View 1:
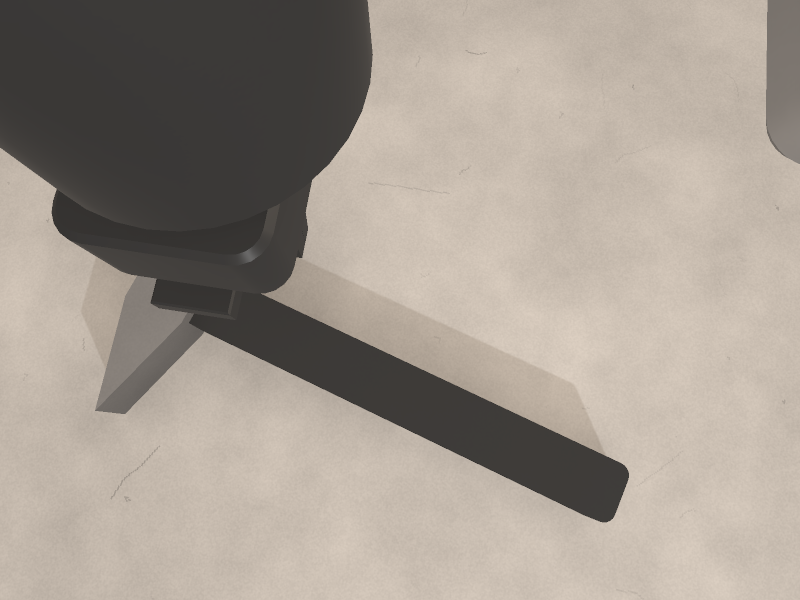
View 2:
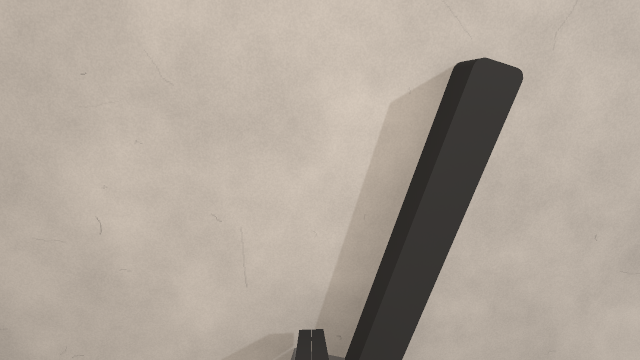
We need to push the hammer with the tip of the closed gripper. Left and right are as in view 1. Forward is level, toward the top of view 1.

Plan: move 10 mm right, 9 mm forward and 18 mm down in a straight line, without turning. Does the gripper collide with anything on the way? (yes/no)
yes
